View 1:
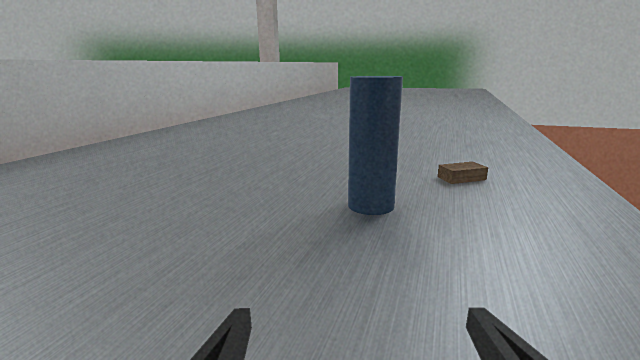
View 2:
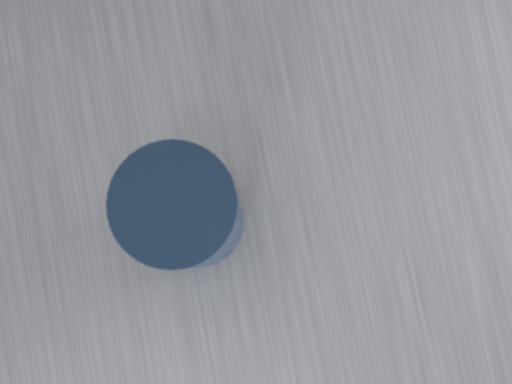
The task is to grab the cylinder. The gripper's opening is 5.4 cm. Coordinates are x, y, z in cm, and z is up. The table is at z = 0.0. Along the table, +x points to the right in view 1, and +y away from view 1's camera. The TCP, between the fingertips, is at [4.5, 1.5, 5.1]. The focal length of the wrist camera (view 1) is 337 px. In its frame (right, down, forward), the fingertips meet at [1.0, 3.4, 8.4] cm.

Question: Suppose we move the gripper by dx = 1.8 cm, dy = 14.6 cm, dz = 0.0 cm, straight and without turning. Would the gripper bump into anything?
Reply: No.

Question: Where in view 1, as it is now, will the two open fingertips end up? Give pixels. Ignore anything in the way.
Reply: [320, 160] and [402, 160]

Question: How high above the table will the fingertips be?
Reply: 5.1 cm
